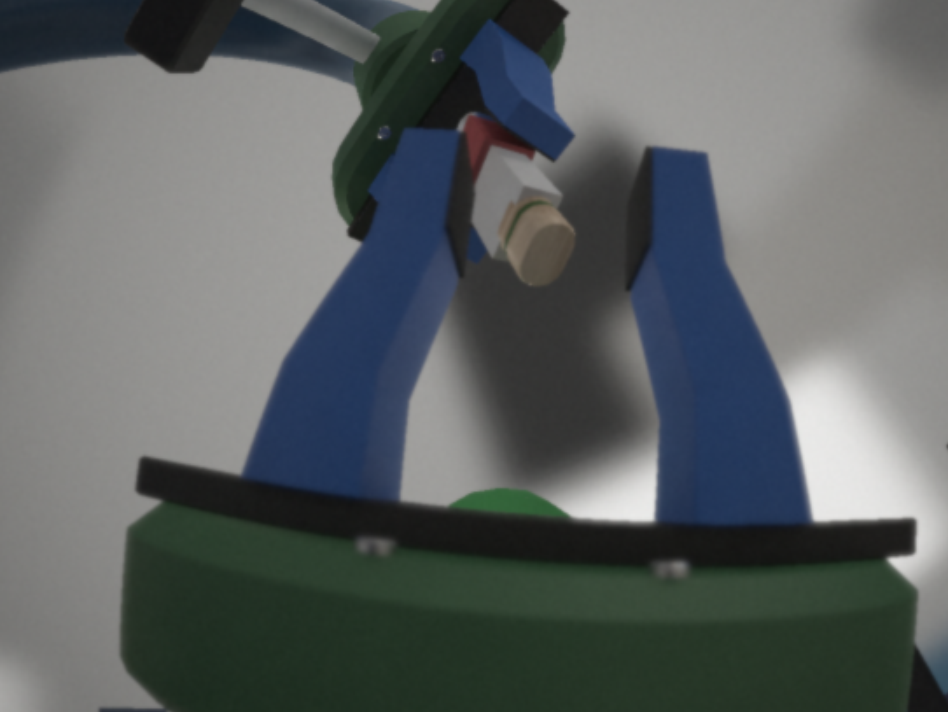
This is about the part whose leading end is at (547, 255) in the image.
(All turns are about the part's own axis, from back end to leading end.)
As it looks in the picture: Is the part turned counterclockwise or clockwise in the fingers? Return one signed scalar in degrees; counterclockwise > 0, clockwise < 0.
15

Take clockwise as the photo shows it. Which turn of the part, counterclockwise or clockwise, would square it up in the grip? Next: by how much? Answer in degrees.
Clockwise, 15 degrees

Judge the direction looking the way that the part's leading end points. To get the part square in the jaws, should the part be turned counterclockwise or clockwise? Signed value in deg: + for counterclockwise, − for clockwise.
15

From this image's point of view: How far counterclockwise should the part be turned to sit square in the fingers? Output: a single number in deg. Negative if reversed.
-15
